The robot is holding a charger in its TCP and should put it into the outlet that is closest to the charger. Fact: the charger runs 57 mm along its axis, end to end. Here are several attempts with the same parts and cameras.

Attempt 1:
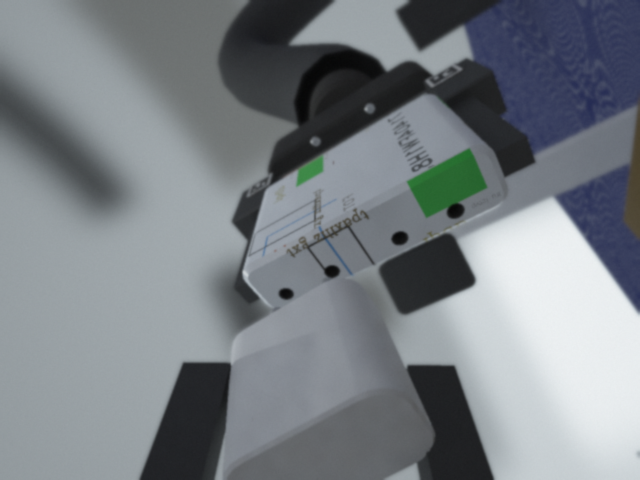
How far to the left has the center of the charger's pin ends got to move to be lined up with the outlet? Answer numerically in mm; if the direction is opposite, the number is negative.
-2.1
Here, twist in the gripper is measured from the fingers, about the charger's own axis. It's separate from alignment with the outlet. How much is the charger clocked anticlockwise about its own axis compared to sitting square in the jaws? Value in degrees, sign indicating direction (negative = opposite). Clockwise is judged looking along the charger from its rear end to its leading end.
+31
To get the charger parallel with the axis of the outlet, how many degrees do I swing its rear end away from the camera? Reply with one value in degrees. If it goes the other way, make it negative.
+6
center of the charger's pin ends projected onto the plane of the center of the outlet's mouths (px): (303, 276)

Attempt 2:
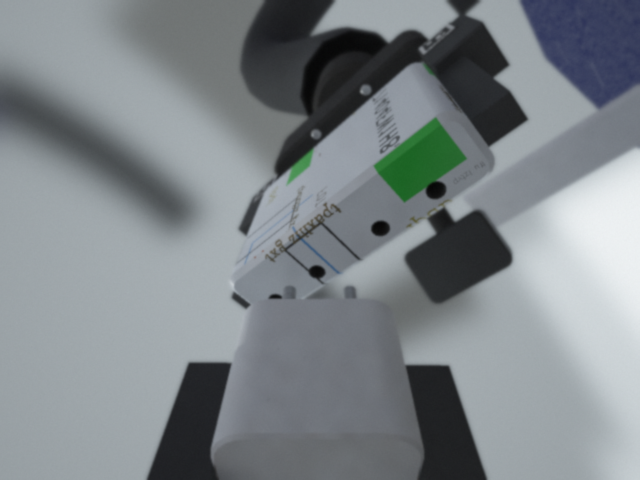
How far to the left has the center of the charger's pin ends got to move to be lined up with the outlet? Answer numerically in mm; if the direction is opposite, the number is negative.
+7.7
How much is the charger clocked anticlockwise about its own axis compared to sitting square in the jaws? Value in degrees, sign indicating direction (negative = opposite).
+1
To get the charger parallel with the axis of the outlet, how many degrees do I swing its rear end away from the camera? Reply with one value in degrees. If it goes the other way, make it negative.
+2
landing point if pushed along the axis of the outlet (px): (320, 282)
